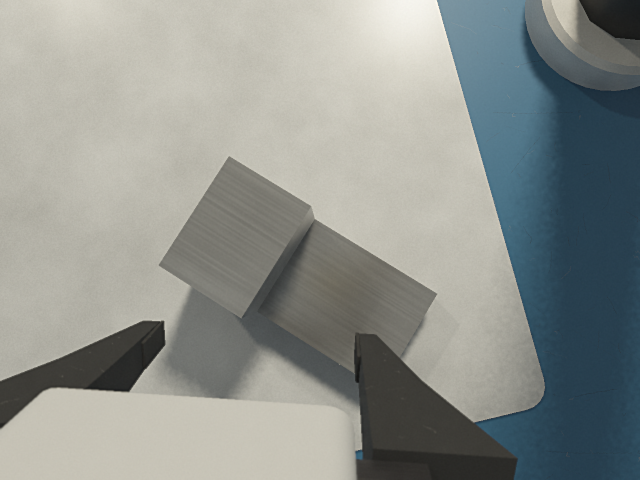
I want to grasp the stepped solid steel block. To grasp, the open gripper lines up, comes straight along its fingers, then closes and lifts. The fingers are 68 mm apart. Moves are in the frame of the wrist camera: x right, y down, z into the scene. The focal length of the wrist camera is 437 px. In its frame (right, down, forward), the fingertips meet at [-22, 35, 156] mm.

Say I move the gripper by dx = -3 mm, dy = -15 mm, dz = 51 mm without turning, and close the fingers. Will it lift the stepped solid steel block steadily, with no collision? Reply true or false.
false
